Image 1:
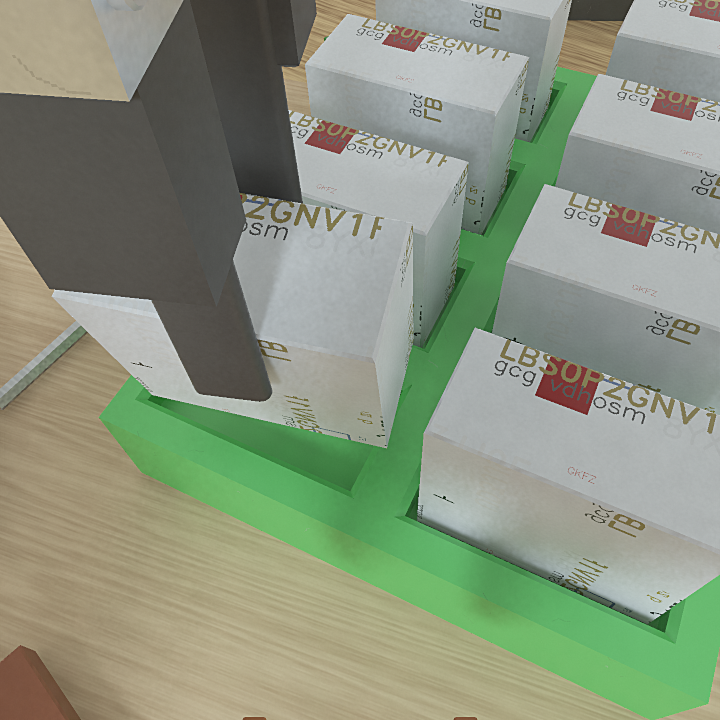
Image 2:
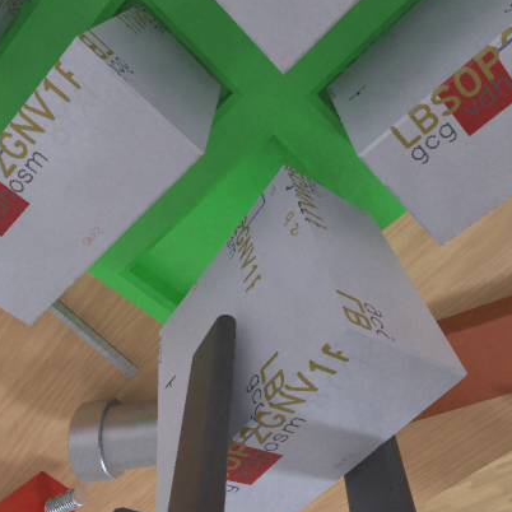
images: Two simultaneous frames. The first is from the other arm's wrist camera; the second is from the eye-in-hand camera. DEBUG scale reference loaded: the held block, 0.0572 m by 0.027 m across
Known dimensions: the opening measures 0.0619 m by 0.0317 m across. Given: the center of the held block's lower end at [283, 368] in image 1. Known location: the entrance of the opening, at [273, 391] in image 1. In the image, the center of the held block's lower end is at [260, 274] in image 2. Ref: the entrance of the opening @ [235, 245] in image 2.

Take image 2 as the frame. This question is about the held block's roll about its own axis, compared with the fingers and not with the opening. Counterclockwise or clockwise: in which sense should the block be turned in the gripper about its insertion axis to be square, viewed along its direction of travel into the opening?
Counterclockwise
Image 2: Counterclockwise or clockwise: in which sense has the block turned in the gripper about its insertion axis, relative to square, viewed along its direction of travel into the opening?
Clockwise
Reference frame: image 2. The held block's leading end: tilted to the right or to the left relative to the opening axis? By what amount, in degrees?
left, 9°
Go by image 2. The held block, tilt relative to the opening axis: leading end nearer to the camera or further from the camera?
nearer
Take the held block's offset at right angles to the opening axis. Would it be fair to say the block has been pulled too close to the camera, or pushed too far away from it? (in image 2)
pulled
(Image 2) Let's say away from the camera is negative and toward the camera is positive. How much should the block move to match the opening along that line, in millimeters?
-4 mm
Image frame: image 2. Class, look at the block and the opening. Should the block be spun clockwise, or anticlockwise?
clockwise
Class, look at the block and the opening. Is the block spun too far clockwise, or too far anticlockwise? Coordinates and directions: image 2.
anticlockwise
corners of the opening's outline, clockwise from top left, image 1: [209, 310], [402, 386], [349, 488], [145, 396]
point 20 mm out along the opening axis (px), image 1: [261, 350]
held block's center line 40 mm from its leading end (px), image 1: [245, 286]
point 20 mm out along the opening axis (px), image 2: [231, 284]
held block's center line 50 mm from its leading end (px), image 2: [301, 452]
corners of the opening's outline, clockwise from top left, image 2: [127, 274], [273, 136], [350, 214], [204, 330]
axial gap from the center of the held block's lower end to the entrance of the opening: 21 mm
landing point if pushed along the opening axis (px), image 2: [260, 234]
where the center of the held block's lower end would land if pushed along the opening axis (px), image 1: [294, 410]
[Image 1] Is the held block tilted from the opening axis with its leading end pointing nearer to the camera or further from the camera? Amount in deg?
further, 9°
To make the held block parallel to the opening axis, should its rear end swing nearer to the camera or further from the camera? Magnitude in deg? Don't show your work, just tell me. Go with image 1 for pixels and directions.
further, 9°
